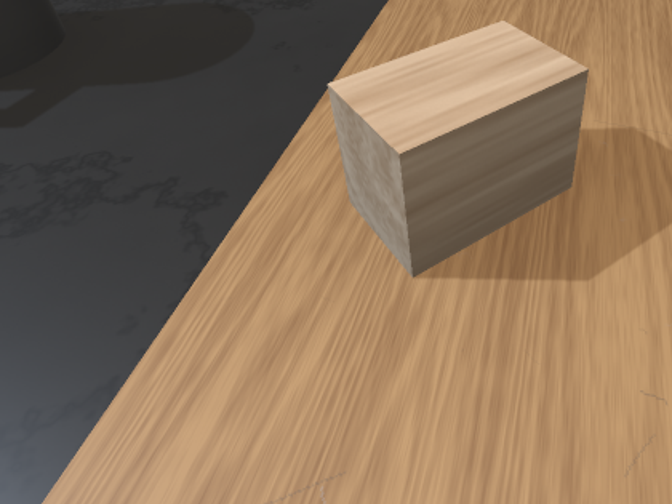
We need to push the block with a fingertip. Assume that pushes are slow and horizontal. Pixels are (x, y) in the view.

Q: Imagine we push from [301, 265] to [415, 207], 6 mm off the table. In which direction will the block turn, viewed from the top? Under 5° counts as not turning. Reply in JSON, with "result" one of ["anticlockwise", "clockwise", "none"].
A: {"result": "none"}
